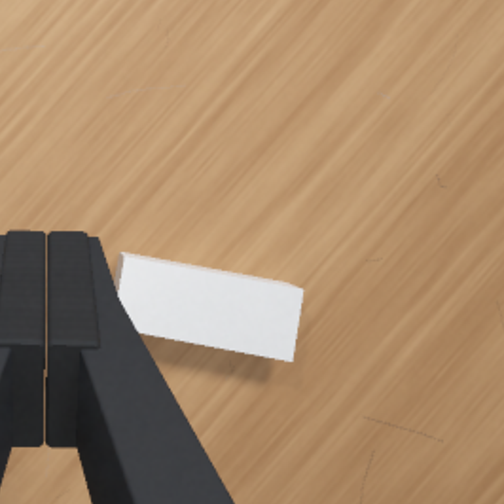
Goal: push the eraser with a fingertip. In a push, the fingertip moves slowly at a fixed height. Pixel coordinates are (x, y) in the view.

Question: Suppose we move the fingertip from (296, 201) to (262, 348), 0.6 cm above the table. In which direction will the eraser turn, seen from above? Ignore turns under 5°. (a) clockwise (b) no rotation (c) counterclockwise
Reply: a

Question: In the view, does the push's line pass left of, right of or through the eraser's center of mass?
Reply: Right of it

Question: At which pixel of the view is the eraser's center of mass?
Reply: (202, 304)
